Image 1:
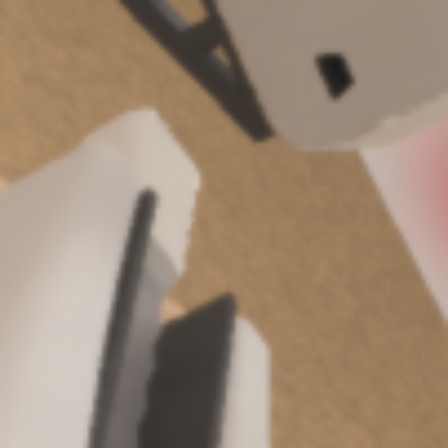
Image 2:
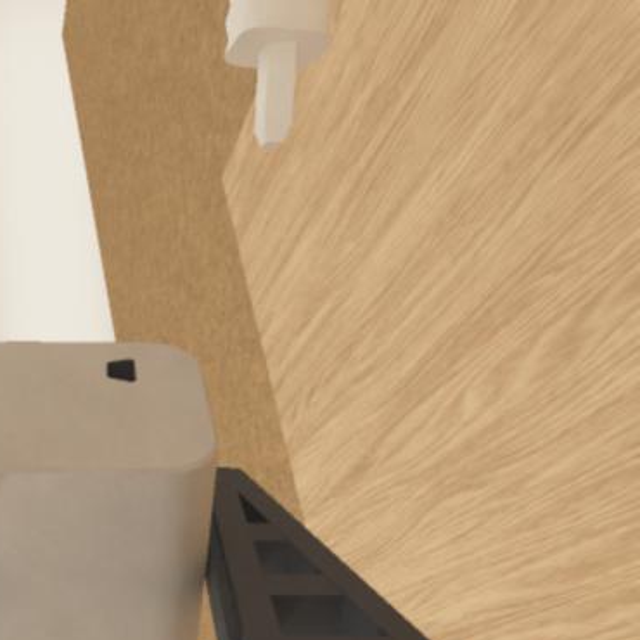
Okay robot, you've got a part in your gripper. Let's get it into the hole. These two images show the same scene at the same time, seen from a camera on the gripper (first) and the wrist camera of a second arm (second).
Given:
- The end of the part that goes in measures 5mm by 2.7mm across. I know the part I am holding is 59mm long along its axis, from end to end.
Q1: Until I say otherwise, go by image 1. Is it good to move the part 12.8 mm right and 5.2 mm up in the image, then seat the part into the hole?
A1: Not yet. Swing the part's tail end 10 deg left and 28 deg up in the image, pivoting on its leading end. Twist it 6 deg clockwise, as seen from its tail end. Then make that move, and slide it straight in.

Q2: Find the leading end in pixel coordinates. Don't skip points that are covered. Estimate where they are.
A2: [150, 119]

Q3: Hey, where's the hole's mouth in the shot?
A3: [335, 73]

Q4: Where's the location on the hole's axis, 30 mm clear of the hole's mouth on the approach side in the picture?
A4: [265, 62]

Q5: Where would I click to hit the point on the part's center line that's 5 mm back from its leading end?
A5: [144, 144]

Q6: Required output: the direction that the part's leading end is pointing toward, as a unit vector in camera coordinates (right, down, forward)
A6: [0.01, -0.37, 0.93]

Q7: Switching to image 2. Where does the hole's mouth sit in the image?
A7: [121, 370]

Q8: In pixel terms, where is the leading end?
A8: [271, 145]

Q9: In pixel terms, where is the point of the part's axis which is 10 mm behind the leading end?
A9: [277, 42]

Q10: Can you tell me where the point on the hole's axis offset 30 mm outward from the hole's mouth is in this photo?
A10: [131, 91]

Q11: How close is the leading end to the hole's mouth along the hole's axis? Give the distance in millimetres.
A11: 25.3 mm

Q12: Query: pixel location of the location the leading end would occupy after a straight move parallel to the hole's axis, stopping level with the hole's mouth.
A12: [244, 373]

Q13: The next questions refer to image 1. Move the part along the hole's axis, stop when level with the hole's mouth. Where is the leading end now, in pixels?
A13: [224, 121]
